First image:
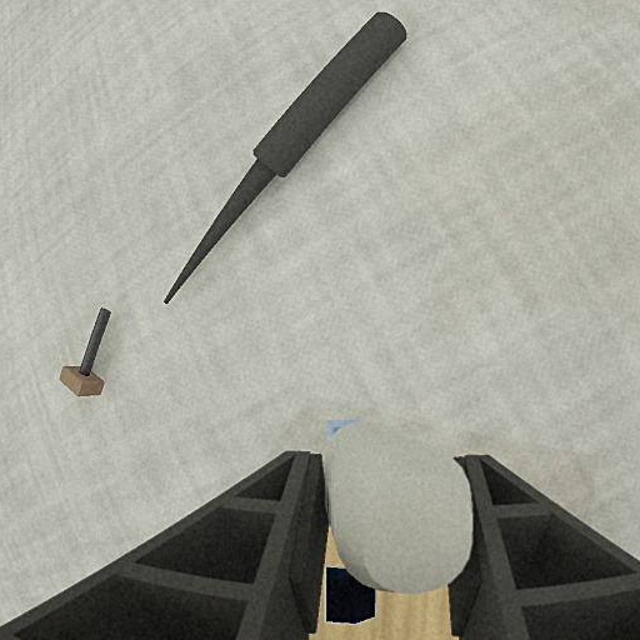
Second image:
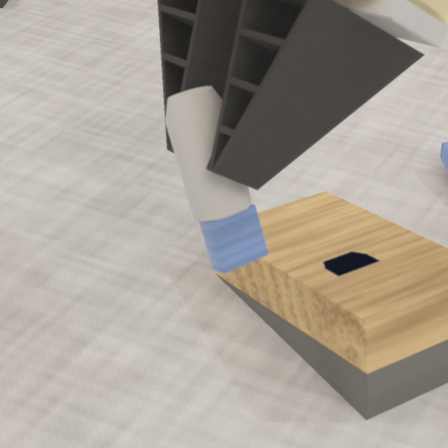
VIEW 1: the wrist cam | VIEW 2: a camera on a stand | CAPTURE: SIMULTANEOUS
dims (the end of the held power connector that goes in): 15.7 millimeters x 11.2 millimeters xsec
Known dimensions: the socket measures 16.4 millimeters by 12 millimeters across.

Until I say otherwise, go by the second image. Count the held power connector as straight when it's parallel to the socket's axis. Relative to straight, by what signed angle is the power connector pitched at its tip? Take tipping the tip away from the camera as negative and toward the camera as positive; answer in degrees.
+6.9°
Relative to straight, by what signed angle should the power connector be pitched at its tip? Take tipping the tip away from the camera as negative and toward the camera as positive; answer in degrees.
-6.9°
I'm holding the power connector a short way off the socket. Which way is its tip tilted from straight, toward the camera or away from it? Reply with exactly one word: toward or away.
toward
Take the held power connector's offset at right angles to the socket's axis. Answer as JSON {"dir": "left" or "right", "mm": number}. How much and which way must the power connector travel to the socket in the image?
{"dir": "right", "mm": 34.2}
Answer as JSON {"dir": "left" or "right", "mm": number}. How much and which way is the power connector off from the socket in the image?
{"dir": "left", "mm": 34.2}
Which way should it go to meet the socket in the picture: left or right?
Right
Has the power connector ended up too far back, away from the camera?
No
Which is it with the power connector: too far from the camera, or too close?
Too close to the camera, 20.2 mm.
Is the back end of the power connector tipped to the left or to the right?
left
